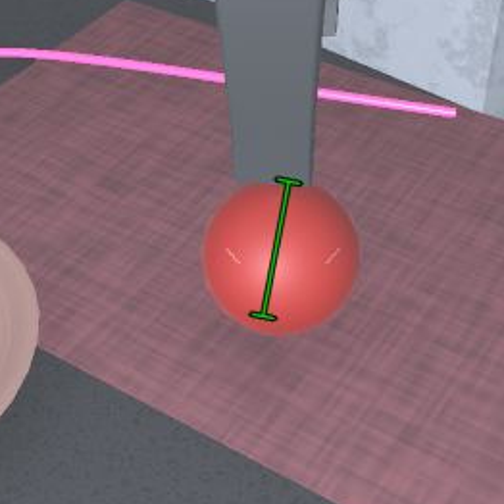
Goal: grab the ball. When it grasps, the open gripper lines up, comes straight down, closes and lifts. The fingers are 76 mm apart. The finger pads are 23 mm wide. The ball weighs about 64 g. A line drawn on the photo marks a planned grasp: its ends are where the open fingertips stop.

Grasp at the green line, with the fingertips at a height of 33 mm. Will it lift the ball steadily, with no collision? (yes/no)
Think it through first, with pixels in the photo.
Open fingertips: (263, 316) and (288, 181)
Way in: clear.
The fingers overlap it by 26 mm from their tips.
Width at the pads: 57 mm
Once gripped, the pads press on it about 10° from head-on.
Weight: about 64 g
Center of mass: (280, 255), 2 mm horizontally from the middle of where it's gripped
The pads can hold that.
Answer: yes
